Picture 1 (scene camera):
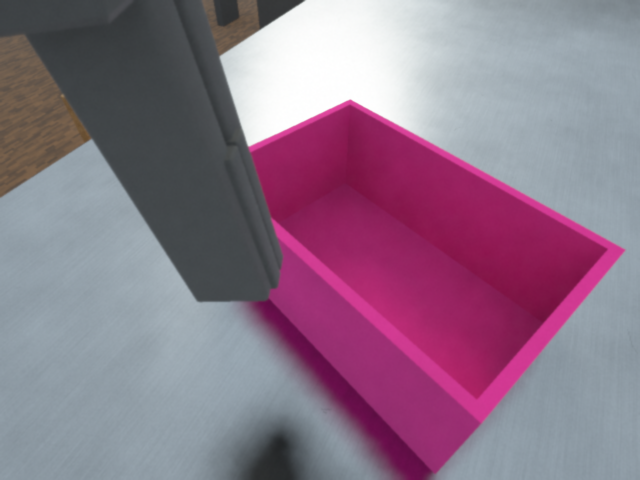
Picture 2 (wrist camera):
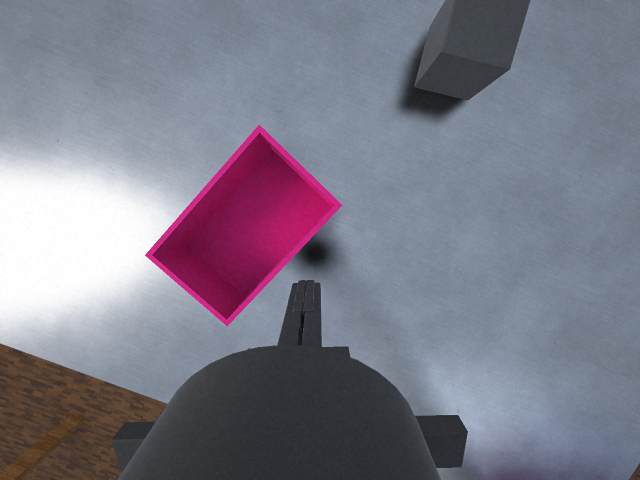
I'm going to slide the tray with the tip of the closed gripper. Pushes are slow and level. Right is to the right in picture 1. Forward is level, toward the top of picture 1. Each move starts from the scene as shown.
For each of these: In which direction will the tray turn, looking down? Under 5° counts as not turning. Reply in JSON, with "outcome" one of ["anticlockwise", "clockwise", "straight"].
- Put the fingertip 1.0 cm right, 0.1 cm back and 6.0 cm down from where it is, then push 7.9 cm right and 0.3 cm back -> {"outcome": "anticlockwise"}
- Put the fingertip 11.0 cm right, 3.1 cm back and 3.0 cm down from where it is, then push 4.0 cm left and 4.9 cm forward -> {"outcome": "straight"}
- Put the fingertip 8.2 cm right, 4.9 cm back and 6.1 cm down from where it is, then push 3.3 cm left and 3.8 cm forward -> {"outcome": "clockwise"}
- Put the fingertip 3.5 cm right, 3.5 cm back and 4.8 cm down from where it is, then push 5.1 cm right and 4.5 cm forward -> {"outcome": "anticlockwise"}
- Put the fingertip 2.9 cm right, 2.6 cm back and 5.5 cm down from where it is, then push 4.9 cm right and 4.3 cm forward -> {"outcome": "anticlockwise"}
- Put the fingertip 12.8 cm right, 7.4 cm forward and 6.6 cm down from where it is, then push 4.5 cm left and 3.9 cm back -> {"outcome": "clockwise"}
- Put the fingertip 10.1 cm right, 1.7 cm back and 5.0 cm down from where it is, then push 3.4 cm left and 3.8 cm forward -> {"outcome": "straight"}
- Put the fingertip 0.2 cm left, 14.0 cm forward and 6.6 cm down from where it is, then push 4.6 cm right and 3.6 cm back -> {"outcome": "clockwise"}
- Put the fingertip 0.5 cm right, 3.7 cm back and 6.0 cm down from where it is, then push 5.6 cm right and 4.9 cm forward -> {"outcome": "anticlockwise"}
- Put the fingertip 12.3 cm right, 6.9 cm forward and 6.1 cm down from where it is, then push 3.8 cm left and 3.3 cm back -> {"outcome": "clockwise"}
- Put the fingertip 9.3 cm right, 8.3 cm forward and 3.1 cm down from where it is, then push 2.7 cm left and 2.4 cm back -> {"outcome": "straight"}
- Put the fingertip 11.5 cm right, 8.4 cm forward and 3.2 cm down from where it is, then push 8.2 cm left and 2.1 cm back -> {"outcome": "anticlockwise"}
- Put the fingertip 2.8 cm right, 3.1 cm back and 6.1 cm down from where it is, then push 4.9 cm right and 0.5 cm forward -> {"outcome": "anticlockwise"}
